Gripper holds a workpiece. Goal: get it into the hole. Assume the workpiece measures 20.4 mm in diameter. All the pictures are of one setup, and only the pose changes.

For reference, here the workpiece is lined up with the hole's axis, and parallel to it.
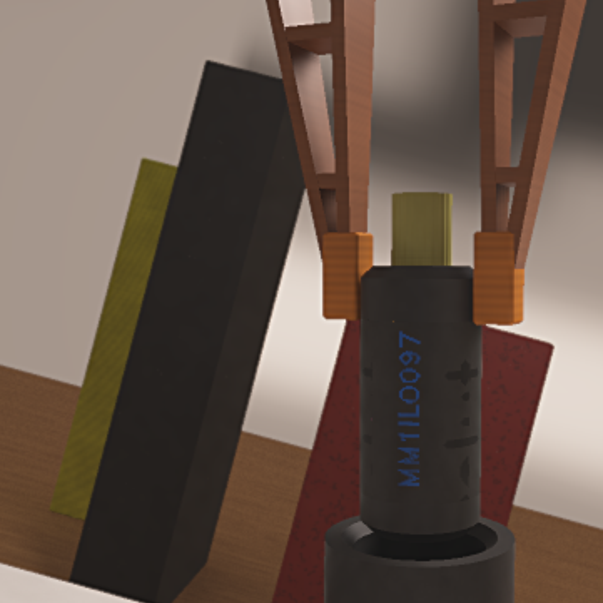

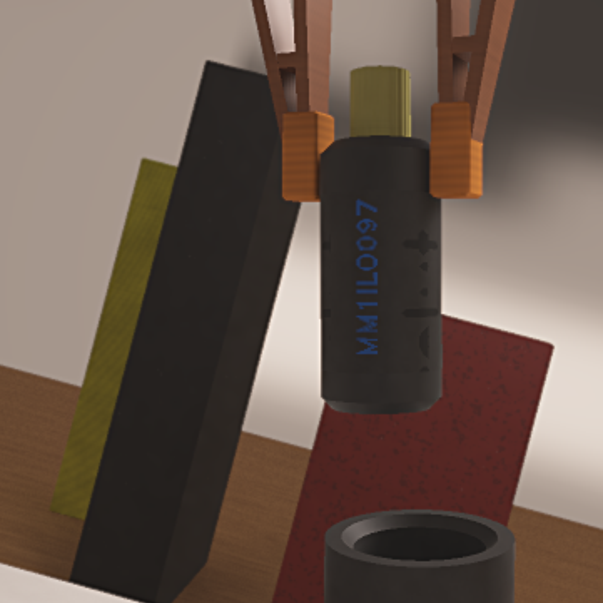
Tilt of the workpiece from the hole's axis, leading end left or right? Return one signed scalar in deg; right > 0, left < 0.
1
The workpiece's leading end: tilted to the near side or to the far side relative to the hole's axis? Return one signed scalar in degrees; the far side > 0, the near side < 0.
-2
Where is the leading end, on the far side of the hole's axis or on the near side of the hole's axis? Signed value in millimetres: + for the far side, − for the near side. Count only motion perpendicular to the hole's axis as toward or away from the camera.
-0.5
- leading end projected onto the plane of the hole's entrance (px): (380, 536)
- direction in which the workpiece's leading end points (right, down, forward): [0.00, 1.00, -0.01]
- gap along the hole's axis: 21.8 mm

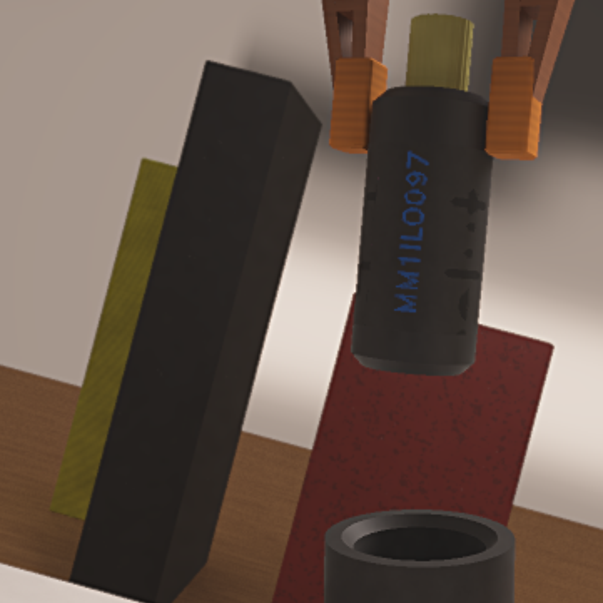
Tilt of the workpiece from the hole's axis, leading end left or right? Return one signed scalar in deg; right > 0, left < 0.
-5
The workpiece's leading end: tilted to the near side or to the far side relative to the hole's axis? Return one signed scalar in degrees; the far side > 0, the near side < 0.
0
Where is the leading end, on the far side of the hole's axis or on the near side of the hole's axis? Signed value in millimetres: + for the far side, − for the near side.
-4.6
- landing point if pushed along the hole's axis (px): (410, 543)
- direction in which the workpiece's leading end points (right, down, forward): [-0.09, 1.00, 0.02]
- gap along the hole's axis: 29.0 mm

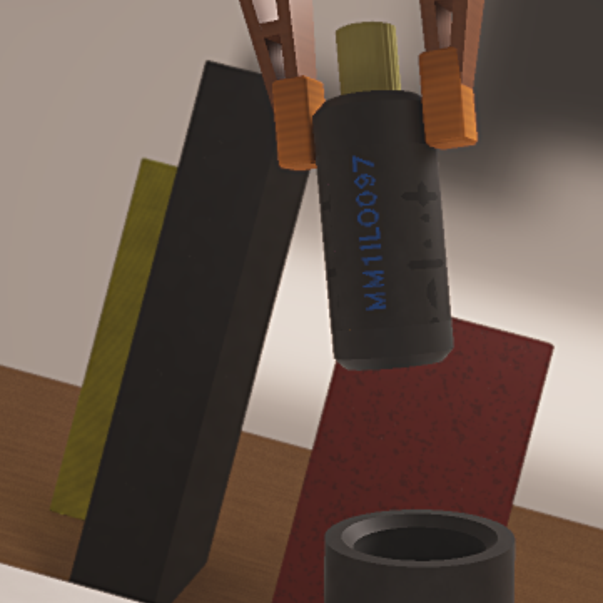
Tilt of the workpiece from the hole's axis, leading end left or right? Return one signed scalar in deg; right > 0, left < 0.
5
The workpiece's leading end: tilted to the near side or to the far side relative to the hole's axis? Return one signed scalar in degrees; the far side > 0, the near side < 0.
-2
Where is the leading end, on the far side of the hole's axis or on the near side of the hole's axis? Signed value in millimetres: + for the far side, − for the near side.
-0.4
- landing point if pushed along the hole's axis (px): (393, 535)
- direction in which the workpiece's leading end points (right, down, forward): [0.09, 1.00, 0.00]
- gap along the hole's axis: 29.2 mm

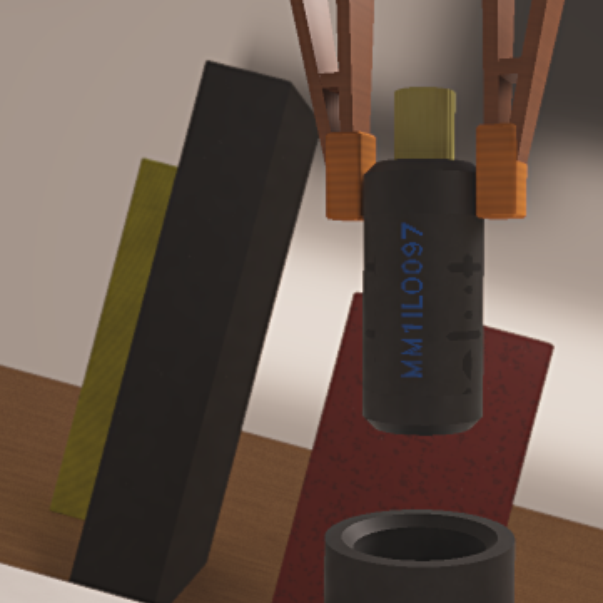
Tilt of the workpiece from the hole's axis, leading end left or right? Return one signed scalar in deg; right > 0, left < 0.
0
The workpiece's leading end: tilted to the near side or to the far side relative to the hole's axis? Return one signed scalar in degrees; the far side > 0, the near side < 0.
0
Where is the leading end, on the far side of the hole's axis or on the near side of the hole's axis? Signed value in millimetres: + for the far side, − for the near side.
0.8
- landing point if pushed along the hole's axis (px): (421, 533)
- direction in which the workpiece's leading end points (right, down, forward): [-0.01, 1.00, 0.03]
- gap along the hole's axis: 18.5 mm

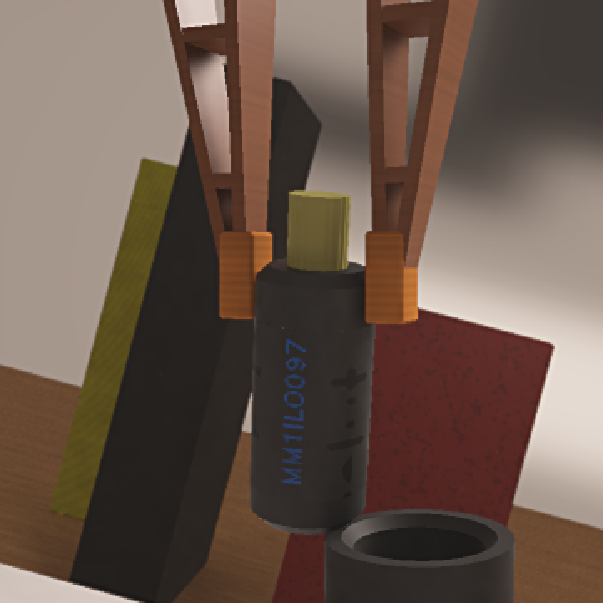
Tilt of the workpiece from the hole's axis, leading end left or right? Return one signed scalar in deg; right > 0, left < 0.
-3
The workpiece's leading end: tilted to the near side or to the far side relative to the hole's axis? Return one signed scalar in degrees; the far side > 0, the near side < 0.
9
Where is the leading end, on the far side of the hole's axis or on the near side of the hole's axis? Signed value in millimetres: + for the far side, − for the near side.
7.8
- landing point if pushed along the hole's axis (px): (307, 523)
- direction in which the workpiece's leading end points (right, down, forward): [-0.06, 0.98, 0.19]
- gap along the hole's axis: 1.8 mm

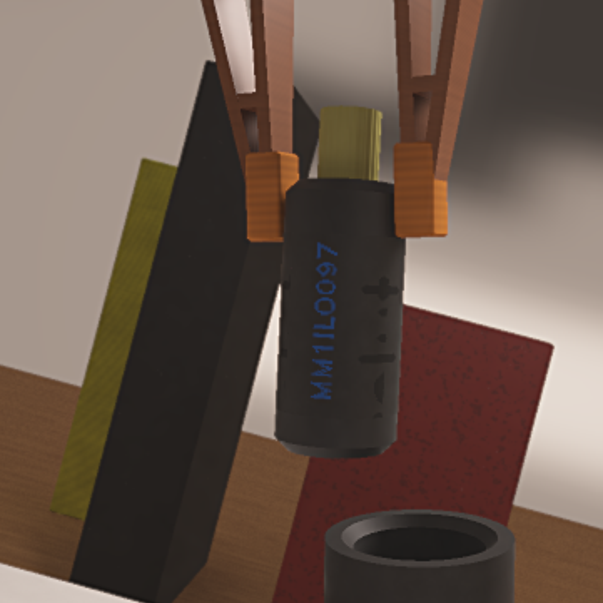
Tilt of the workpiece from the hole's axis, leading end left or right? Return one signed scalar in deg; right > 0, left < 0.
-2
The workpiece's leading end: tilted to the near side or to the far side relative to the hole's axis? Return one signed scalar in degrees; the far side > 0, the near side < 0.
-1
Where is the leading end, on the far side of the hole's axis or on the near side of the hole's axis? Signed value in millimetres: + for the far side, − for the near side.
-1.0
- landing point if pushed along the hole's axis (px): (334, 537)
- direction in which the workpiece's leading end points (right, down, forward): [-0.05, 1.00, 0.01]
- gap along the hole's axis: 15.0 mm

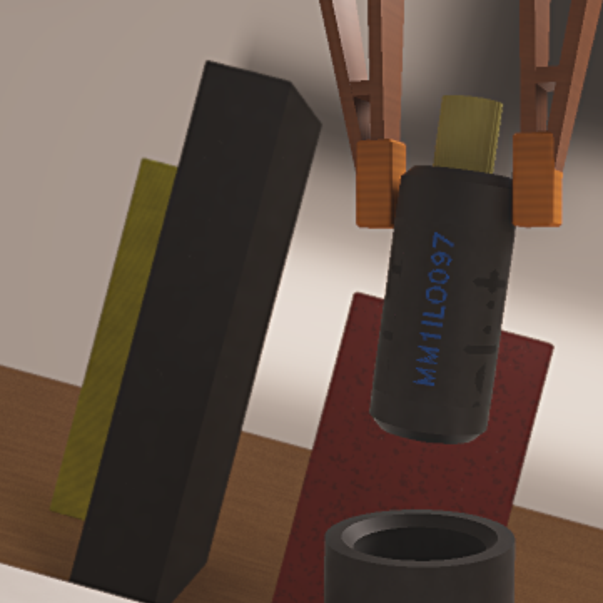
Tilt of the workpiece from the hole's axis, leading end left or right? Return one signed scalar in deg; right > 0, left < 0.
-7
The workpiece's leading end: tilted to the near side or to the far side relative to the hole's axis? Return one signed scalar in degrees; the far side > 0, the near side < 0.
3
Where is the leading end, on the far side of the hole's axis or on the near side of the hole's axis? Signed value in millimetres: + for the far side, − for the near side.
2.4
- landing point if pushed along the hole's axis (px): (425, 531)
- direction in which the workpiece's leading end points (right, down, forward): [-0.13, 0.99, 0.07]
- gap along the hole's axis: 17.4 mm
